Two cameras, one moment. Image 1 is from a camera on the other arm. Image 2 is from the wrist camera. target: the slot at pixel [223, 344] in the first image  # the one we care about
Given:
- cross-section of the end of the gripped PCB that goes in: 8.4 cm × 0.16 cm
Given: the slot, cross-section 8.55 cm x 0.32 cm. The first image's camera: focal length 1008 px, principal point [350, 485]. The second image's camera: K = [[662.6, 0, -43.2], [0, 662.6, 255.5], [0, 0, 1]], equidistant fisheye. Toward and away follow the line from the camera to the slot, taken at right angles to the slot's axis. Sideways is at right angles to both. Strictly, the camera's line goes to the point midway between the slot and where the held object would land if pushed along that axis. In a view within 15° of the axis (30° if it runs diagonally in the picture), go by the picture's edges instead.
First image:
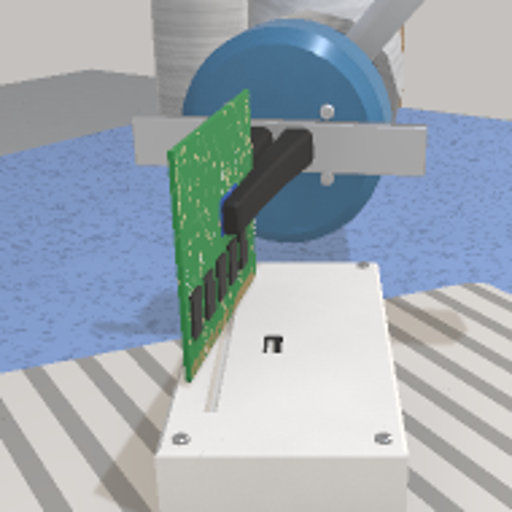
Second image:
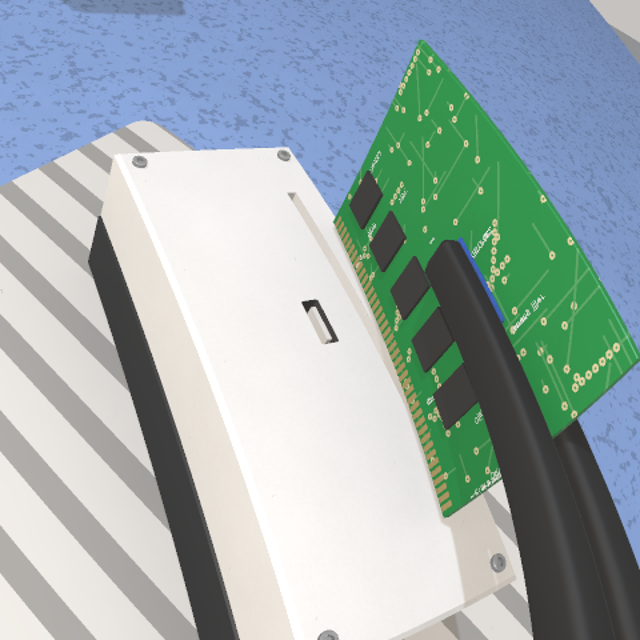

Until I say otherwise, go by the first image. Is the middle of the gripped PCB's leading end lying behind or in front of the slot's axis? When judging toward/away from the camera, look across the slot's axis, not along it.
Behind
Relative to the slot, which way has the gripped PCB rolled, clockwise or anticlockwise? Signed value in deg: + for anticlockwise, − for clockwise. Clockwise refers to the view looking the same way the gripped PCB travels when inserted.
-8.5
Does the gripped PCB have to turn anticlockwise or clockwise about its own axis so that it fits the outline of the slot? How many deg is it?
Anticlockwise, 8.5 degrees
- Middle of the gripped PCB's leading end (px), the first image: [224, 322]
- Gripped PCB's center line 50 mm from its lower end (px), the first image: [215, 146]
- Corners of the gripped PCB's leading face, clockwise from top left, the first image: [250, 277], [254, 277], [193, 379], [187, 378]
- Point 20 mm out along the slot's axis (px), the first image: [220, 276]
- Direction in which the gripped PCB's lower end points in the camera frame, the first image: [-0.01, 0.86, 0.51]
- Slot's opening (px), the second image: [363, 313]
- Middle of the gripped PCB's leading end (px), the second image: [390, 351]
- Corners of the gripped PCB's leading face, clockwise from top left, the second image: [335, 227], [339, 227], [446, 508], [440, 510]
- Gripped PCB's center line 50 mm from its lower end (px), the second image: [504, 195]
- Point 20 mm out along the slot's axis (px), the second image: [400, 259]
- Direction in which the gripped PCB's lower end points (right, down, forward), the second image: [-0.01, 0.67, 0.75]
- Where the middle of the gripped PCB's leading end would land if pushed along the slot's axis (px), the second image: [387, 355]
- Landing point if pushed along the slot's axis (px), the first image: [225, 327]
